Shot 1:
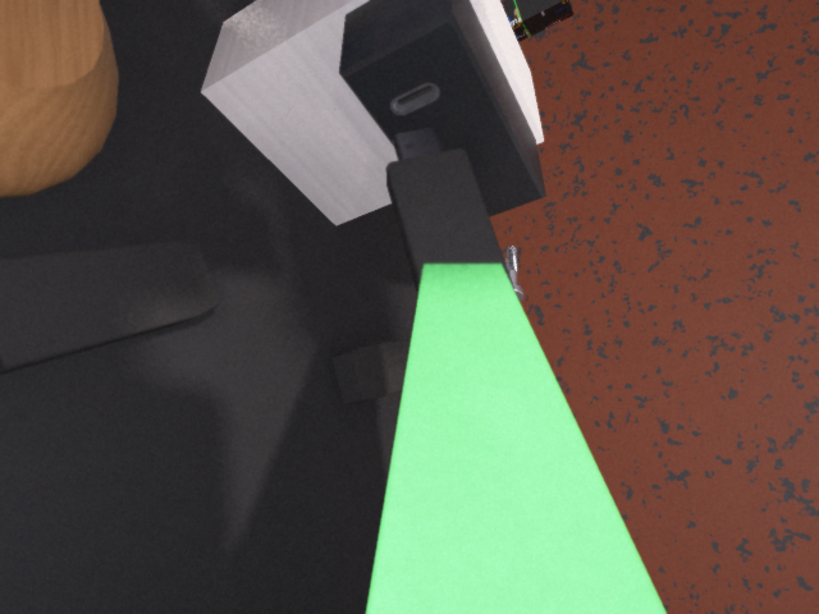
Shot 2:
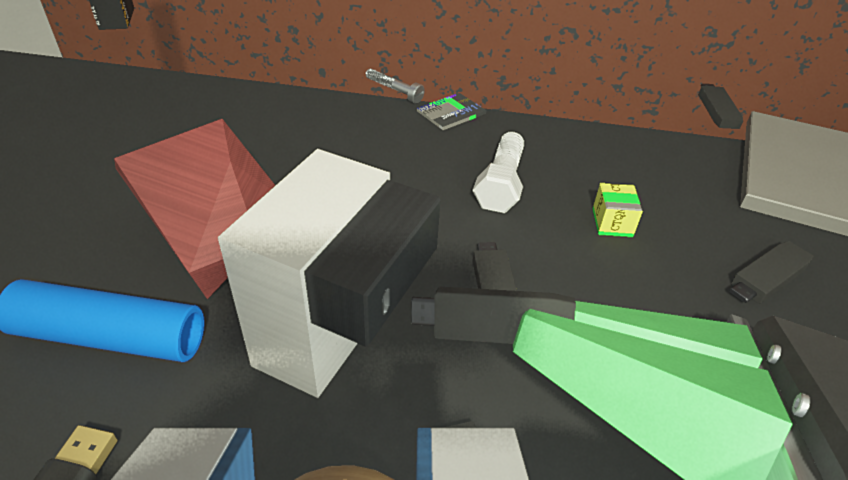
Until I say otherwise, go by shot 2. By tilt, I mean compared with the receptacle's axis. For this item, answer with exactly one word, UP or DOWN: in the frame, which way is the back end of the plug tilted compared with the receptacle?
UP
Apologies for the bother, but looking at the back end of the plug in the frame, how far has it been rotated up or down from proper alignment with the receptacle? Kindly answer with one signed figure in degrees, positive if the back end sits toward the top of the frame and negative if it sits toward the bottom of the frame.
+18°
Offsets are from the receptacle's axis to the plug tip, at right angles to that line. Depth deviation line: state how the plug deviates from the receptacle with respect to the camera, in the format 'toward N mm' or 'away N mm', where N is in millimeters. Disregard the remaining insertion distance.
away 1.2 mm
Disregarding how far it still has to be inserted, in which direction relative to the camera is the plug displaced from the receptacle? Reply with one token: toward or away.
away
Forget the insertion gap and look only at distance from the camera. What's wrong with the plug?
Too far from the camera.
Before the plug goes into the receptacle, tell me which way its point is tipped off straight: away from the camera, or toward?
Toward
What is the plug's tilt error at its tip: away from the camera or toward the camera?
The tip is off by 5° toward the camera.
